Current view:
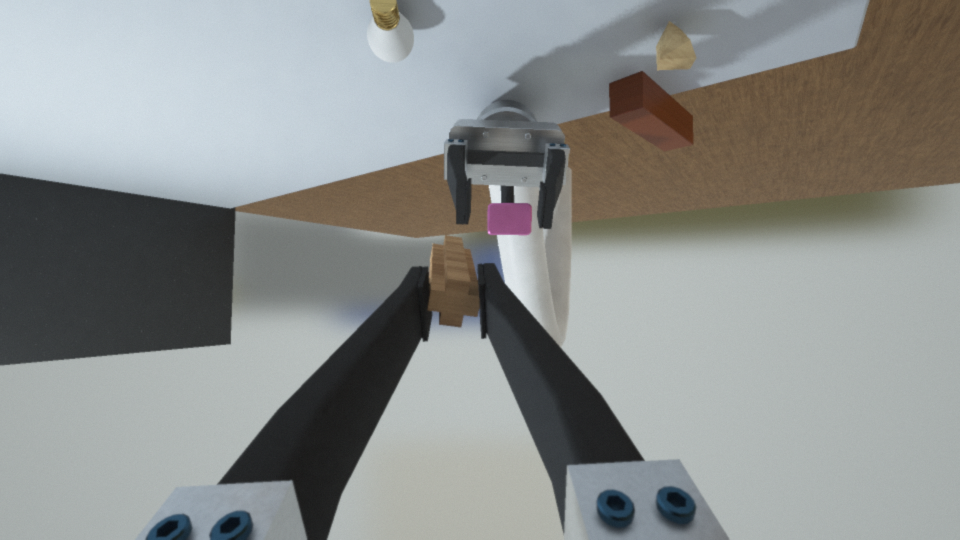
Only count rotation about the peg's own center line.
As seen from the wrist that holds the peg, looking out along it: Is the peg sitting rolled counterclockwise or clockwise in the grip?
clockwise

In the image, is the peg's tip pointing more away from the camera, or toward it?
away

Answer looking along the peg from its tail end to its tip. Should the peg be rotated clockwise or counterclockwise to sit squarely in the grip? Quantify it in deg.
13° counterclockwise

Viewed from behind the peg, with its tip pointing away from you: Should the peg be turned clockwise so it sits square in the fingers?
no

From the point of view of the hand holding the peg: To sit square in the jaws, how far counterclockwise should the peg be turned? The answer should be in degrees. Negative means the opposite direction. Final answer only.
13
